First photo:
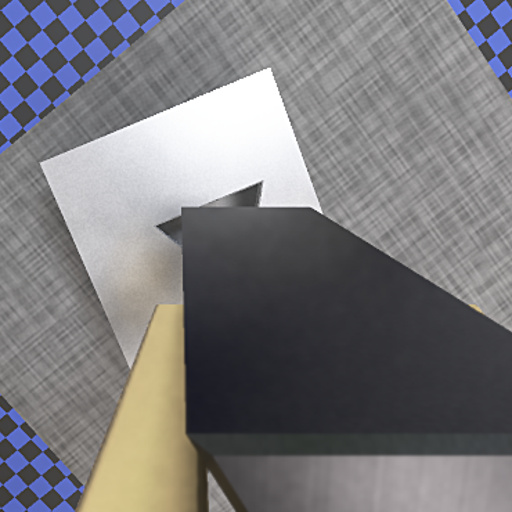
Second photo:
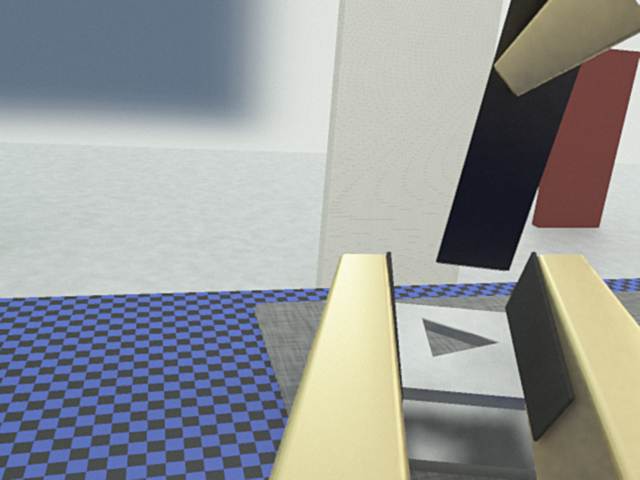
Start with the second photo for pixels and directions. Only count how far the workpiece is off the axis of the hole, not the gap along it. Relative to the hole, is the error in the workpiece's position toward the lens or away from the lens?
Away from the lens
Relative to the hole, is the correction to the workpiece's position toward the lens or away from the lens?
Toward the lens
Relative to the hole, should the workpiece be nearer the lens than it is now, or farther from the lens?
Nearer
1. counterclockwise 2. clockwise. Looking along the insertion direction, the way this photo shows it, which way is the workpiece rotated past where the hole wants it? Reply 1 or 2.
2
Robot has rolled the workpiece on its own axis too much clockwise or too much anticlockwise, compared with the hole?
clockwise
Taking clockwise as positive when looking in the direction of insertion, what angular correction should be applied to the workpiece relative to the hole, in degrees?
-22.0°
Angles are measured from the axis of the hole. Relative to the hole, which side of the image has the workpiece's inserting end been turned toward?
Left
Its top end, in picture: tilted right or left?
right
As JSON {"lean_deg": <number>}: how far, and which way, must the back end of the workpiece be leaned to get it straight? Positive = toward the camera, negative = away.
{"lean_deg": -4.6}
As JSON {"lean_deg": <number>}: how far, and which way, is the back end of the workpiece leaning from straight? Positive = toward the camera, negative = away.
{"lean_deg": 4.6}
